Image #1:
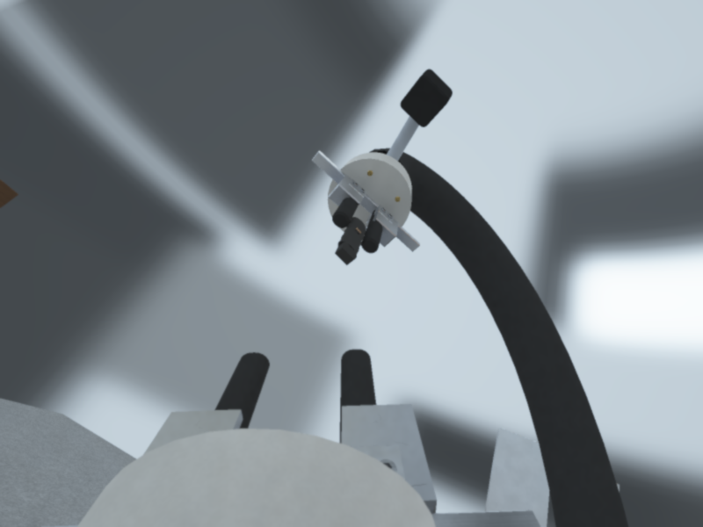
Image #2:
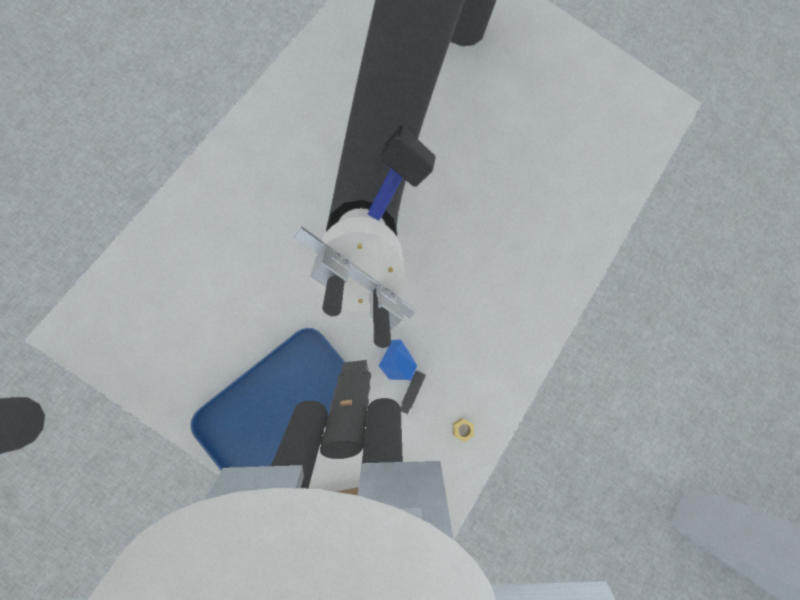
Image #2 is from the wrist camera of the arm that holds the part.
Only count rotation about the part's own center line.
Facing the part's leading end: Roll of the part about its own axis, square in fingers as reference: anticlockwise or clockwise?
clockwise

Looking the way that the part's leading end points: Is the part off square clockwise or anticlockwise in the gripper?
anticlockwise
